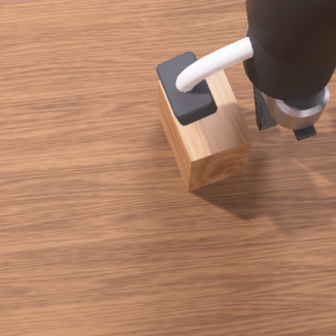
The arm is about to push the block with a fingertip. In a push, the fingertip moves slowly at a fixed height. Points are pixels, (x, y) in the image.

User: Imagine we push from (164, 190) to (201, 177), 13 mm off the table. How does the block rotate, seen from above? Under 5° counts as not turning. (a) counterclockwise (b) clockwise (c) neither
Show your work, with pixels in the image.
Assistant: In the image, it goes mostly right.
The center of mass is at (203, 128). Projected to the push's height, it's at (201, 140).
The push's line passes below the center of mass.
Pushing right, below the center of mass, turns it counterclockwise.
Answer: a
